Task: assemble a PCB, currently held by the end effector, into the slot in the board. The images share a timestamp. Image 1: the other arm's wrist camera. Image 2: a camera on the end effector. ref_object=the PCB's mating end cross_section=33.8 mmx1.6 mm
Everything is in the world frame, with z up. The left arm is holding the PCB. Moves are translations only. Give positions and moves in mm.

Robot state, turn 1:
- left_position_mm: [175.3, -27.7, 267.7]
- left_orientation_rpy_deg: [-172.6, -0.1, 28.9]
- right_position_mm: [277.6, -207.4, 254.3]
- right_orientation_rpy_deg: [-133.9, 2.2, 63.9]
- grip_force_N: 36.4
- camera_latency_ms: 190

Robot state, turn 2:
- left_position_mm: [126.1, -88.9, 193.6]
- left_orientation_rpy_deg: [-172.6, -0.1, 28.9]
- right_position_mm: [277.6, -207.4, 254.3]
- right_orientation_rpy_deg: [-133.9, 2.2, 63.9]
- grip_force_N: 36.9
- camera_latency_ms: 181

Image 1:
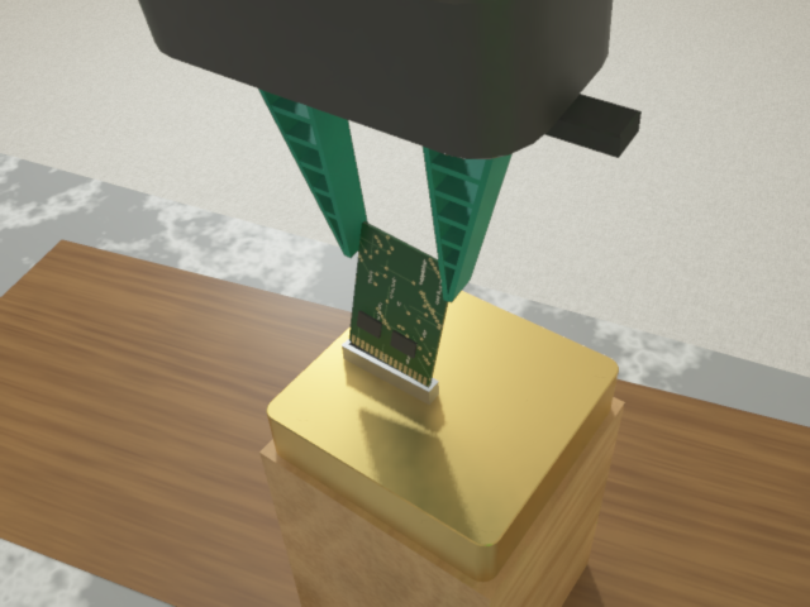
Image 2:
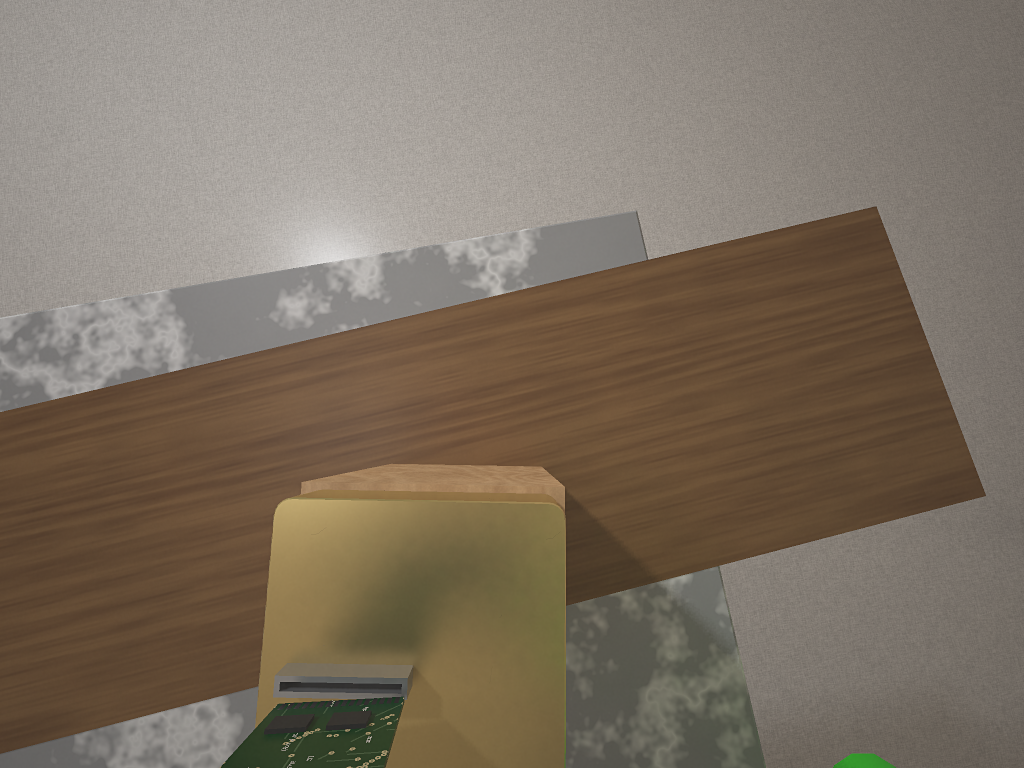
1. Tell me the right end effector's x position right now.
277.6
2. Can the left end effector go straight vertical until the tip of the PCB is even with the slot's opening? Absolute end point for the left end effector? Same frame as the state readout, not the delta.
[126.1, -88.9, 190.5]
